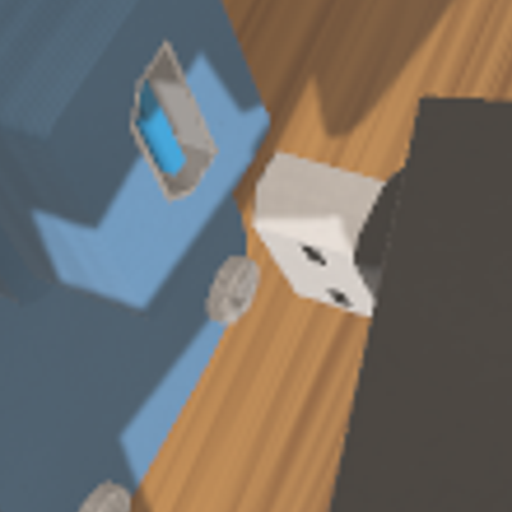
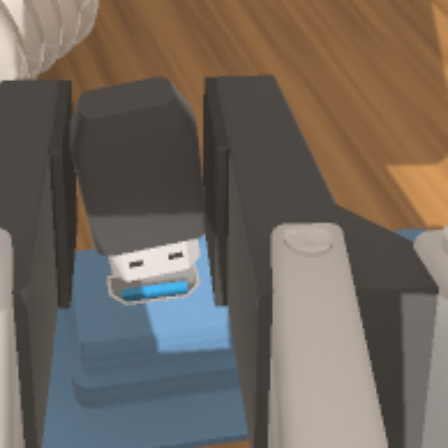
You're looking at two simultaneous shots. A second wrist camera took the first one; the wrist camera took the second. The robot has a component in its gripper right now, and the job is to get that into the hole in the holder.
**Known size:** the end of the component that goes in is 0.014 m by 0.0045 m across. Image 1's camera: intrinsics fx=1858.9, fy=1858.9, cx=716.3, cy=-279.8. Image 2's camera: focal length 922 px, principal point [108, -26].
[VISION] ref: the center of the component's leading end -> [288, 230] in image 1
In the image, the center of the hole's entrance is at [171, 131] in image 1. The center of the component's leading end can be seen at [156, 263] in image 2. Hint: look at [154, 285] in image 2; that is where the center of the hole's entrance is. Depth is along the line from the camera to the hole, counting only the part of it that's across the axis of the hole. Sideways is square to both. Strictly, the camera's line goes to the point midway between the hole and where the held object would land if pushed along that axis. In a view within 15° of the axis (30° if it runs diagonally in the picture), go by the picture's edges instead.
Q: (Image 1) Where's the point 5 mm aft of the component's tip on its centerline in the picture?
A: [352, 249]

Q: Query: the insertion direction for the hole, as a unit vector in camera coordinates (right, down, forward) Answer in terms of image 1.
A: [-0.94, -0.24, 0.25]

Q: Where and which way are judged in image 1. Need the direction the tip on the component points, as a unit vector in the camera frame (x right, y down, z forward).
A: [-0.93, -0.17, 0.32]

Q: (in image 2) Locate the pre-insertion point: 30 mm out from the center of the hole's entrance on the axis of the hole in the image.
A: [151, 167]

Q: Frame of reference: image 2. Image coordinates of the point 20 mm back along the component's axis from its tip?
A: [141, 182]

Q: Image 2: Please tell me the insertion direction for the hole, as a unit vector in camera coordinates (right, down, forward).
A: [0.04, 0.79, 0.61]

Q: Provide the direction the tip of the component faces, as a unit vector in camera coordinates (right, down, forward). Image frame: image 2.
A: [0.14, 0.78, 0.61]

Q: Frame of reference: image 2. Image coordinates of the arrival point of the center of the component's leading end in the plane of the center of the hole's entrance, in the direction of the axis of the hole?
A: [157, 306]

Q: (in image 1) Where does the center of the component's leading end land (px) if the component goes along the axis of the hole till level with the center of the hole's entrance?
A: [140, 178]

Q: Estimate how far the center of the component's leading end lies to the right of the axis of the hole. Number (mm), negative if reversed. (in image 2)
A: +0.4

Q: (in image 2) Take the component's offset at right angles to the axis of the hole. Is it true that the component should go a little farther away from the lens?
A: Yes

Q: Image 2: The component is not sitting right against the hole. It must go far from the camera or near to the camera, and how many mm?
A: Far from the camera, by 4.0 mm.

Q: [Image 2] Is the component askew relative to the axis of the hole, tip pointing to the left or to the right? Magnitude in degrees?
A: 5° right

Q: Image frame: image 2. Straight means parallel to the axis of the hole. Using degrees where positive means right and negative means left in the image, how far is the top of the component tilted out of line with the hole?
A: -5°

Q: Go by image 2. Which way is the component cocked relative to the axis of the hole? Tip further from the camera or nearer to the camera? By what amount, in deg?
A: 1° further

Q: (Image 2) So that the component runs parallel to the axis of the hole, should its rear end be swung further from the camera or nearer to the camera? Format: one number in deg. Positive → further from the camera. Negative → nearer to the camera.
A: +1

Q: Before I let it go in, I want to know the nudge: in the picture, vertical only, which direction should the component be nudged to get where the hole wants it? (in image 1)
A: Up
